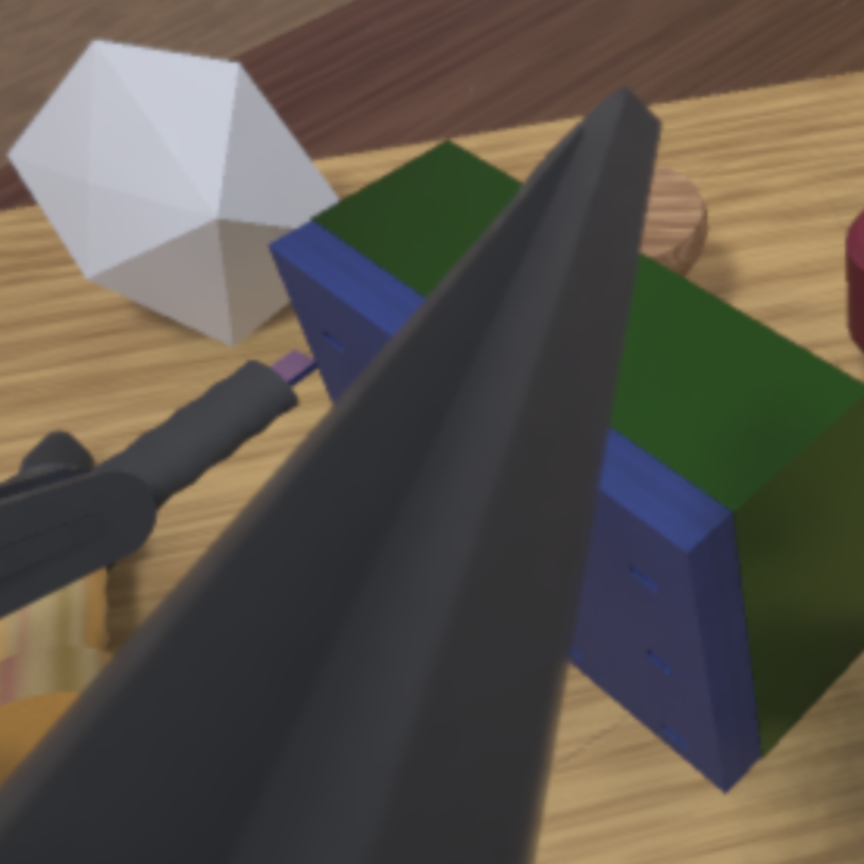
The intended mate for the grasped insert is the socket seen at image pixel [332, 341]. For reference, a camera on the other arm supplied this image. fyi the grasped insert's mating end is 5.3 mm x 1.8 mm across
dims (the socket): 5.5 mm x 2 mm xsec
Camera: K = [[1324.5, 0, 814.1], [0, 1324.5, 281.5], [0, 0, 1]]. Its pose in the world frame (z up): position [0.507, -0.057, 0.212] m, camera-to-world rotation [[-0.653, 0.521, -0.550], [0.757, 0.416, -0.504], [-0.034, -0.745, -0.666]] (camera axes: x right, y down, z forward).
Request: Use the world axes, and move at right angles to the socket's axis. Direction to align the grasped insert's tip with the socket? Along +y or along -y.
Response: -y
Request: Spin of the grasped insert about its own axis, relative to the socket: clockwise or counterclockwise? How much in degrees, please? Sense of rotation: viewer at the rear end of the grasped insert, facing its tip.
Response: Unclear from this view: somewhere between 13.0° clockwise and 32.0° counterclockwise. A closer look or another angle would help.
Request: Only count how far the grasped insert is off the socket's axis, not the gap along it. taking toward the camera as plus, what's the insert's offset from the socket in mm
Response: +8.3 mm
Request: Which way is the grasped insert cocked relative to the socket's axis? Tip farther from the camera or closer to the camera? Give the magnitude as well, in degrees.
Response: 7.8° farther
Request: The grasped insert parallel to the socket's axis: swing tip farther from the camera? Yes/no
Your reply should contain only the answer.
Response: No
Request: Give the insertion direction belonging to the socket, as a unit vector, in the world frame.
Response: [-1.00, 0.00, 0.00]
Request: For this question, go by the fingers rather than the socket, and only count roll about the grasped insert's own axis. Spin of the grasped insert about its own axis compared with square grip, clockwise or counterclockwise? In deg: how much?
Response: Unclear from this view: probably between 41.0° clockwise and 5.0° counterclockwise. A closer look or another angle would help.
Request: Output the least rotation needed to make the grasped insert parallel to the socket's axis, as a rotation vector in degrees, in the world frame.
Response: [0, 3, -8]
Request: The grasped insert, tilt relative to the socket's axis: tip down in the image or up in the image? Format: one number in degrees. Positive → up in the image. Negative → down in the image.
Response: 3.0
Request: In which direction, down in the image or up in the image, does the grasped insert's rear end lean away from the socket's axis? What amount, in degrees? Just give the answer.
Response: 3.0° down
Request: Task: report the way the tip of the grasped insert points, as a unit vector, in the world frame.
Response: [-0.99, -0.14, -0.05]
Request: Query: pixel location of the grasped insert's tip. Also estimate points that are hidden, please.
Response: (307,358)
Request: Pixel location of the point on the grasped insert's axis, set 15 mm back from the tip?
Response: (233,411)
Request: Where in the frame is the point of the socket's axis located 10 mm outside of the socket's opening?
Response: (283,372)
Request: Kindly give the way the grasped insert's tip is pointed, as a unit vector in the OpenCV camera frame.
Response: [0.55, -0.53, 0.65]
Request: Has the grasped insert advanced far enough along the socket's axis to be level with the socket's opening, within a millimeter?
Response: No
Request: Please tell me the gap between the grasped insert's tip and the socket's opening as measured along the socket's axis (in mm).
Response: 7.5
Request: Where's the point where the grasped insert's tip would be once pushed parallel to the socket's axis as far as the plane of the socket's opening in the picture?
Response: (345,334)
